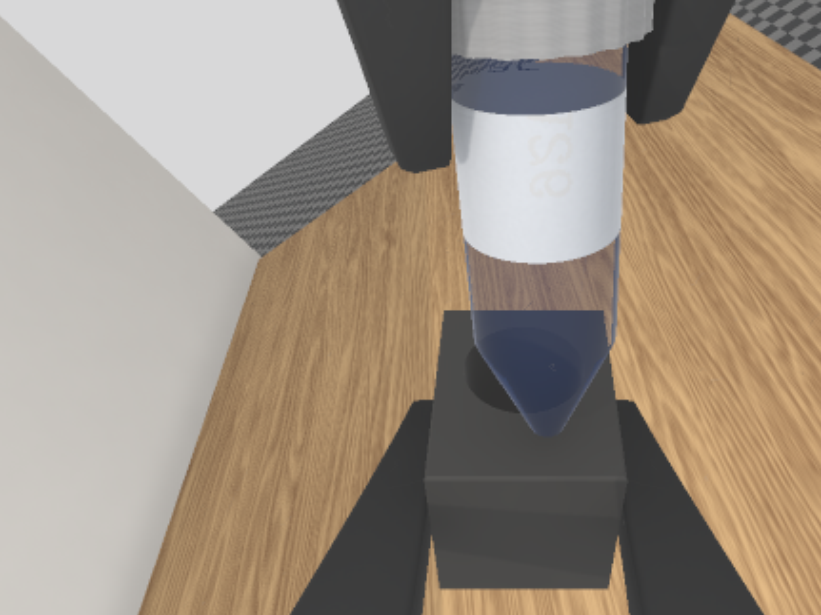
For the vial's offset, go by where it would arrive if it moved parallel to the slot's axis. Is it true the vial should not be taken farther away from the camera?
No

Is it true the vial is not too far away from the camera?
Yes

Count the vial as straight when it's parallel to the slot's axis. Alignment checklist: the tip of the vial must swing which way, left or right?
left

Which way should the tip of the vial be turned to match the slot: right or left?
Left

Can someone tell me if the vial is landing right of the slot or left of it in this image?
It's landing right of it.

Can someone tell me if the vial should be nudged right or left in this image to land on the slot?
It should be nudged left.

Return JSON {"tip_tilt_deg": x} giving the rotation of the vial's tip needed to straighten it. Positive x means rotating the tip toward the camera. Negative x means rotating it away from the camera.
{"tip_tilt_deg": -7}

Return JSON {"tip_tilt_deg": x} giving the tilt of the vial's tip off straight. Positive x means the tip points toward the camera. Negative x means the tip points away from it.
{"tip_tilt_deg": 7}

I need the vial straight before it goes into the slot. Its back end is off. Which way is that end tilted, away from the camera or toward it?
Away from the camera.
